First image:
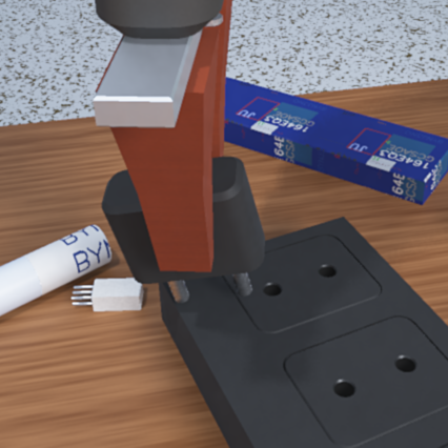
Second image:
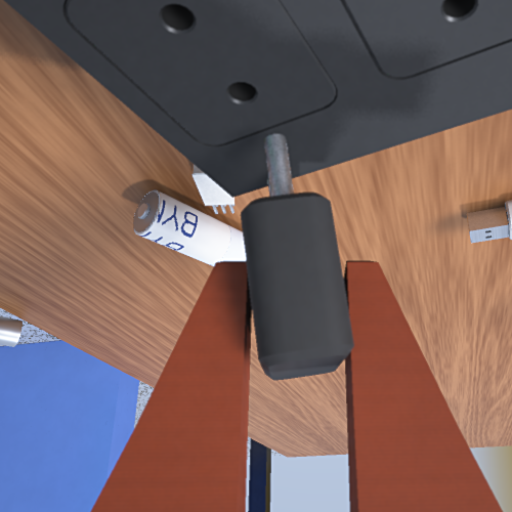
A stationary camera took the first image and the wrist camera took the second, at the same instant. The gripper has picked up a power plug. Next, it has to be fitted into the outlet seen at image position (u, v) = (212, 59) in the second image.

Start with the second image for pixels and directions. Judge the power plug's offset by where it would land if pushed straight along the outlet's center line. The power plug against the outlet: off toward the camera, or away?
away
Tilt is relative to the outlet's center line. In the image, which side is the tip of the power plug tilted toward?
Left
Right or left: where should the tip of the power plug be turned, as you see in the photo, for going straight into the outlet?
right
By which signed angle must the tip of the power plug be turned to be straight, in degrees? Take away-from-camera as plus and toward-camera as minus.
+10°
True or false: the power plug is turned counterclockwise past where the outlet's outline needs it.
False
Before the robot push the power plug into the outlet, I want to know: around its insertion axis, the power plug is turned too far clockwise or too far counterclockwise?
Too far clockwise
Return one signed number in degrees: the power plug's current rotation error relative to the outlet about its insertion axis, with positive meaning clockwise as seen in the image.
29
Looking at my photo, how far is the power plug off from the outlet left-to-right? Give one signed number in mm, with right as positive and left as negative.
+13 mm
